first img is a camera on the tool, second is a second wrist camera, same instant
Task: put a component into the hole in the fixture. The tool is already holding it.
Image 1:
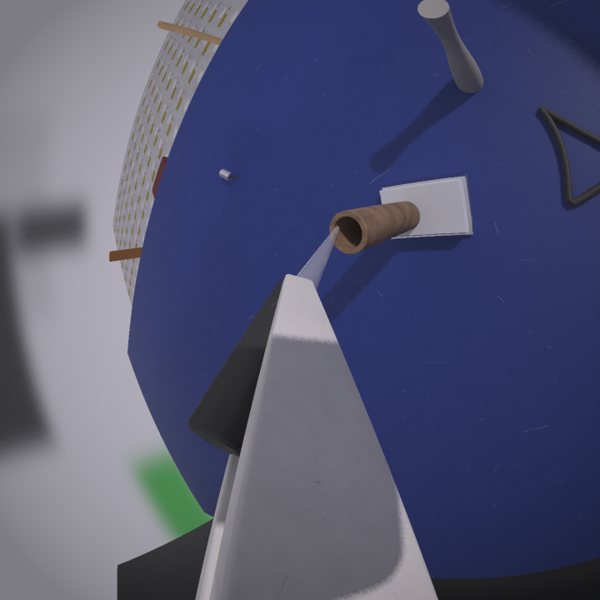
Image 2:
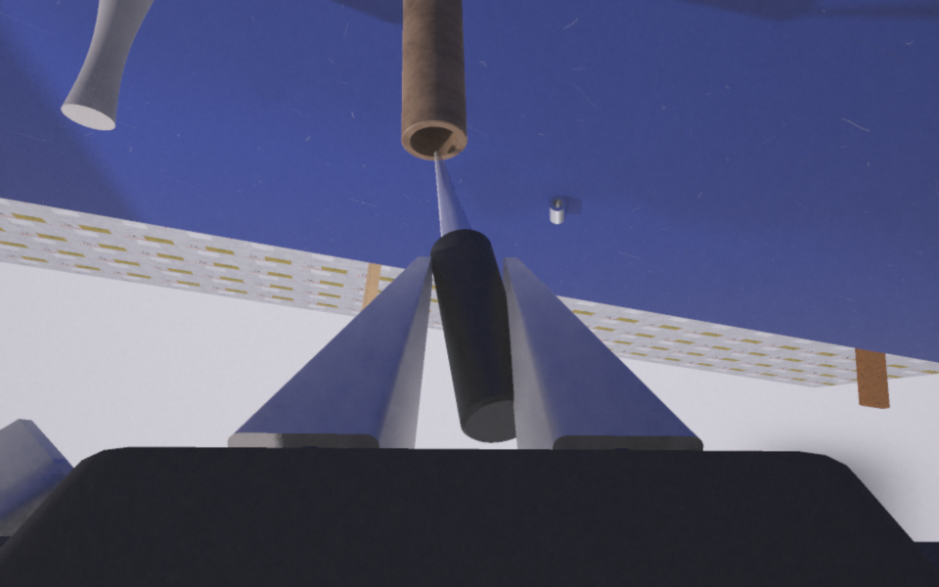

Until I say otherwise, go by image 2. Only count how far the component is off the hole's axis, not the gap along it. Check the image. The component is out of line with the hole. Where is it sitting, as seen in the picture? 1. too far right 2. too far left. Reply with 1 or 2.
1
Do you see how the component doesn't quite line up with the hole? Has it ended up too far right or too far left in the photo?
It's ended up too far right.
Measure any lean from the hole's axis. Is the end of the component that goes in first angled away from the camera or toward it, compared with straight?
away
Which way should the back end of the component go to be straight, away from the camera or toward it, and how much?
Away from the camera, 23 degrees.
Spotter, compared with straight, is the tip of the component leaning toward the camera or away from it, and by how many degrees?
Away from the camera, 23°
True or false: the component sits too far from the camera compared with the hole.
True
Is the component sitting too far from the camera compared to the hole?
Yes
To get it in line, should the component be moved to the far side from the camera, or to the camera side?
To the camera side, 6 mm.
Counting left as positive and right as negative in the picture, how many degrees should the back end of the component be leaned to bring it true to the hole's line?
7°
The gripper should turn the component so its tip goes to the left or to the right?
So the tip goes to the right.
